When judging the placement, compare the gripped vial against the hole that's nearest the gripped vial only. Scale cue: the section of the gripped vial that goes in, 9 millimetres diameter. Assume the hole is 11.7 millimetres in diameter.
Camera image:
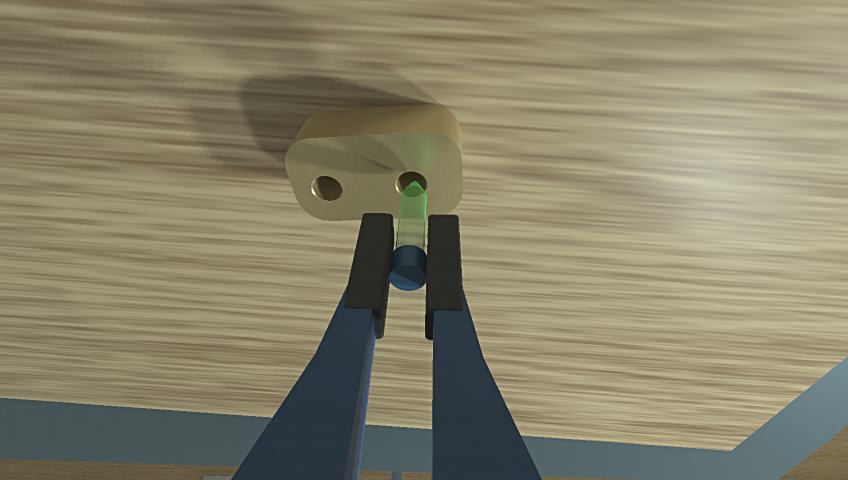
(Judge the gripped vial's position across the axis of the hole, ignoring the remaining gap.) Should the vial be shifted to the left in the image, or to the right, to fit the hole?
It should be shifted to the left.
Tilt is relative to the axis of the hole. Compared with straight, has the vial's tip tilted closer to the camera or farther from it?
Closer to the camera.
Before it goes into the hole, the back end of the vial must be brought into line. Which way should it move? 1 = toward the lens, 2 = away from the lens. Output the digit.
1
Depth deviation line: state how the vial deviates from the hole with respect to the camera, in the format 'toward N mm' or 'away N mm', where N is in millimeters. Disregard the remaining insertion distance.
toward 4 mm
